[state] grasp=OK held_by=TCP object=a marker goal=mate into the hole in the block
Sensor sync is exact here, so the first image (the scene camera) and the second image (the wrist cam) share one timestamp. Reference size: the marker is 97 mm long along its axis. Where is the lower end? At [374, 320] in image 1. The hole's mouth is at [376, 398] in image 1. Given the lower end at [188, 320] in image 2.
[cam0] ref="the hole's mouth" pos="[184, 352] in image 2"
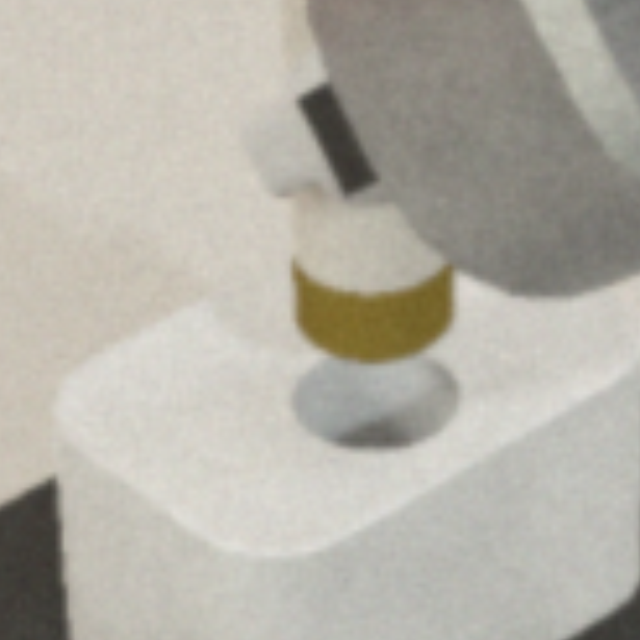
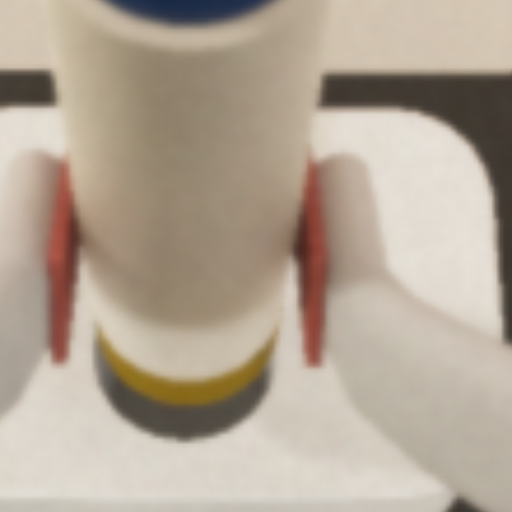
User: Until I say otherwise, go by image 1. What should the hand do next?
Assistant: It's lined up and straight, so guide it straight in.
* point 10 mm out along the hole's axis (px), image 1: [374, 321]
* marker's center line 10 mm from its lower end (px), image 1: [372, 241]
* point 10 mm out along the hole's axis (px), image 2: [185, 322]
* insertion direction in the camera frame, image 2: [0.00, 0.54, 0.84]
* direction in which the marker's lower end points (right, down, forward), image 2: [0.00, 0.54, 0.84]
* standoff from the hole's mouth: 10 mm
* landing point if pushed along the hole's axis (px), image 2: [187, 350]
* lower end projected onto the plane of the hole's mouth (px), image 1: [377, 396]
